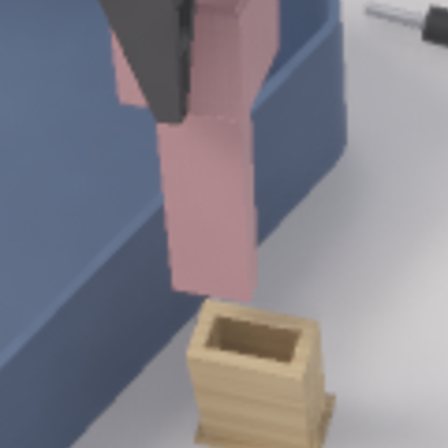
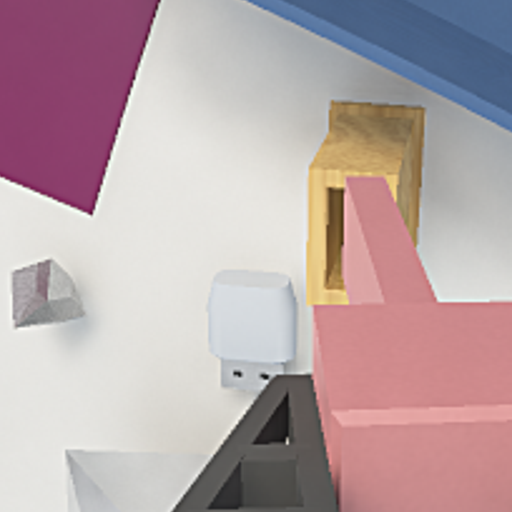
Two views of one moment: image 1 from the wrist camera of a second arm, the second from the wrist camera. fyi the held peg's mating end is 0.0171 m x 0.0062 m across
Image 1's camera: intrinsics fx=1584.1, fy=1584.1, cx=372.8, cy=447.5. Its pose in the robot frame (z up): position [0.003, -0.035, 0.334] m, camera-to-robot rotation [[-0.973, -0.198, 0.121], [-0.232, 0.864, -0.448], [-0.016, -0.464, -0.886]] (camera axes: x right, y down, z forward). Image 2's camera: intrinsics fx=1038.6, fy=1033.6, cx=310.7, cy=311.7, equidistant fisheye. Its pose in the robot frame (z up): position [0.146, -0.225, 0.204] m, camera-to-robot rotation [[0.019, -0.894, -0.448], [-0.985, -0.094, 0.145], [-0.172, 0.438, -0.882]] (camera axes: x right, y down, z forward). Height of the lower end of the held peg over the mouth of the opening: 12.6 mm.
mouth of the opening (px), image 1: (252, 338)
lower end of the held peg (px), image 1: (215, 286)
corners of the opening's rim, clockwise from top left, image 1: (215, 314), (300, 330), (290, 363), (205, 346)
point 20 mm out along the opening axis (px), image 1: (244, 287)
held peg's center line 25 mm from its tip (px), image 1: (209, 195)
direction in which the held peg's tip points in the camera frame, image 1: [-0.02, 0.66, 0.75]
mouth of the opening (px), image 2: (350, 242)
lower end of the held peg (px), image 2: (363, 226)
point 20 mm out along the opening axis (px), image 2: (332, 290)
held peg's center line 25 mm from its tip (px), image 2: (383, 291)
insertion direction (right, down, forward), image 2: [0.17, -0.44, 0.88]
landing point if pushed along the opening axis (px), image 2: (372, 200)
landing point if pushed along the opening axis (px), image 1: (221, 318)
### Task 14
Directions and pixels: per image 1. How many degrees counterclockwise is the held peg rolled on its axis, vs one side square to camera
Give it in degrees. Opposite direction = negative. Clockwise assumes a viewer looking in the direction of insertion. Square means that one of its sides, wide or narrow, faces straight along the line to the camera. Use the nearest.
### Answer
-19
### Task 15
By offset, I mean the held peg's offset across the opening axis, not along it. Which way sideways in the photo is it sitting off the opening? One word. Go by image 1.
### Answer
left
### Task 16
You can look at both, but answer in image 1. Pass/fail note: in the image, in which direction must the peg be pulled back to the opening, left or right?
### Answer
Right
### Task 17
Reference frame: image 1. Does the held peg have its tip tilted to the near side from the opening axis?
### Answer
yes
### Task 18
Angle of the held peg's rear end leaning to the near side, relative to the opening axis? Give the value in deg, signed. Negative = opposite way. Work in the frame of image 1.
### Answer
-13
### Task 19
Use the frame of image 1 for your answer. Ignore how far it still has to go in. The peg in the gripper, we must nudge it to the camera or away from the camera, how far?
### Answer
To the camera, 6.6 mm.
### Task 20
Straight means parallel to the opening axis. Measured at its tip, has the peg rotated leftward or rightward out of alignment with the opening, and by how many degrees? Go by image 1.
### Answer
Leftward, 5°
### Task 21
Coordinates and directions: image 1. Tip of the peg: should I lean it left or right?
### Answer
Right.
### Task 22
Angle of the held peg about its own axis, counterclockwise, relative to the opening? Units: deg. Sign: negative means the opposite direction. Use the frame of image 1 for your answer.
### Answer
1
